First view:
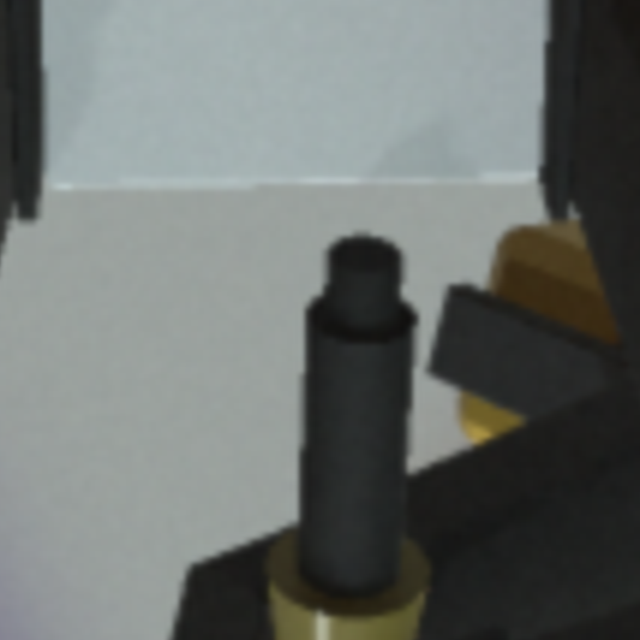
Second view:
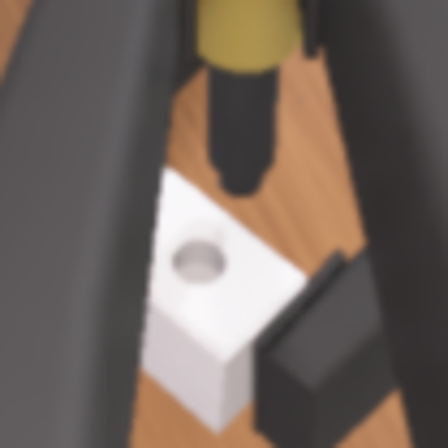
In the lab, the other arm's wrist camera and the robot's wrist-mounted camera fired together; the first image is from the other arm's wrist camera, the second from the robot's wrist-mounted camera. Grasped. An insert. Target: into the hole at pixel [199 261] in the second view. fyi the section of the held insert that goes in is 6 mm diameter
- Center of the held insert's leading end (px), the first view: (364, 253)
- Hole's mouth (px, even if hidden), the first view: (385, 143)
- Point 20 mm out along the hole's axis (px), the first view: (380, 360)
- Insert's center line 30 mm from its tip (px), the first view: (347, 574)
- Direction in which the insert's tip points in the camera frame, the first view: [0.03, -0.94, -0.34]
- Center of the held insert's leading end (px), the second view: (240, 180)
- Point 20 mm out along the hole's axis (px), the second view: (206, 163)
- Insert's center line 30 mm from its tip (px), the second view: (245, 22)
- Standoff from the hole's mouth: 4.5 mm
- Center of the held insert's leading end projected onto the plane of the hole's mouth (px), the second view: (238, 201)
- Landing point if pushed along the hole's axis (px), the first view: (365, 200)

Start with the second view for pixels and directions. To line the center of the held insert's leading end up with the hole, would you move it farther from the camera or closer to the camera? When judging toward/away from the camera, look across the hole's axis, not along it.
Closer

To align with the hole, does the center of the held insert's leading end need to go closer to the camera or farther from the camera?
Closer

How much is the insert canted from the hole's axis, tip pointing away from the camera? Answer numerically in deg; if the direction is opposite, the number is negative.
0.2

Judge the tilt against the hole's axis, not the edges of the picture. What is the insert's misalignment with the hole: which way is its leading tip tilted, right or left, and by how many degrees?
Right, 2.2 degrees

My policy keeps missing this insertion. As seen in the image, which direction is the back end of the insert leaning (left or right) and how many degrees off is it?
Left, 2.2 degrees
